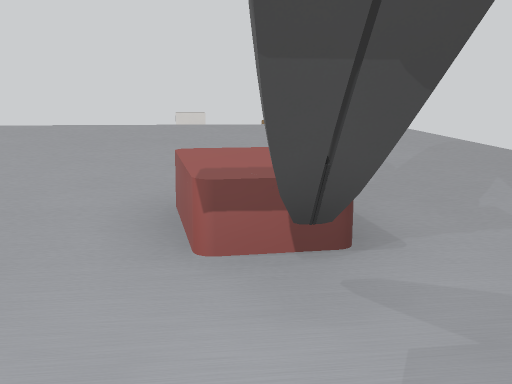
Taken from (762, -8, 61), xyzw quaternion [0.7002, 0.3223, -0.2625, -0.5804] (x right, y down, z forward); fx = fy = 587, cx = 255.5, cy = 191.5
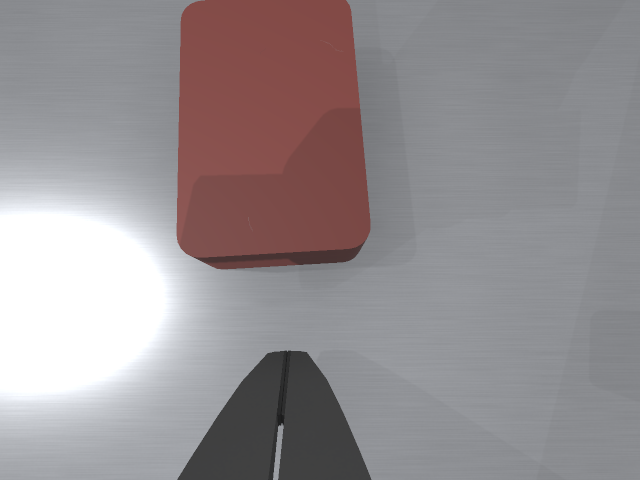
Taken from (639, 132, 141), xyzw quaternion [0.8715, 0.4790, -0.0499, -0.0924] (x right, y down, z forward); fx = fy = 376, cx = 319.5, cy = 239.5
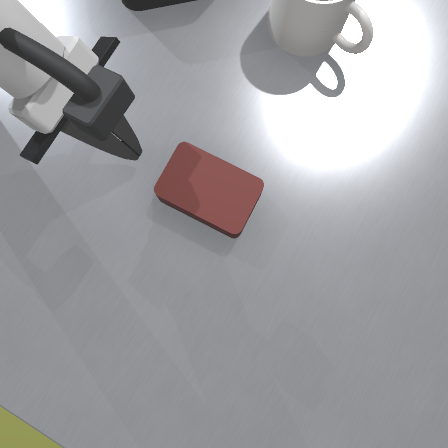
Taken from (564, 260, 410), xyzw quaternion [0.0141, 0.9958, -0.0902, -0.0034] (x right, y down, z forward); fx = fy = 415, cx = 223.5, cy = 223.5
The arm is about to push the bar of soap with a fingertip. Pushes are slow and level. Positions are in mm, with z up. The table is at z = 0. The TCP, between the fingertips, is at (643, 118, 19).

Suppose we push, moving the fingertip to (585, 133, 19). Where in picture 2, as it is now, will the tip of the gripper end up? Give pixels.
(235, 183)

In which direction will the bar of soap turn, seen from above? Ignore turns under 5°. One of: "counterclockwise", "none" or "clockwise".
clockwise

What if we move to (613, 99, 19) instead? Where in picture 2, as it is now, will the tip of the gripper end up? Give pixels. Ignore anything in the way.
(189, 308)

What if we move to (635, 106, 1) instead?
(250, 351)

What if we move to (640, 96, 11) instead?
(228, 383)

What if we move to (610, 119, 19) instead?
(239, 265)
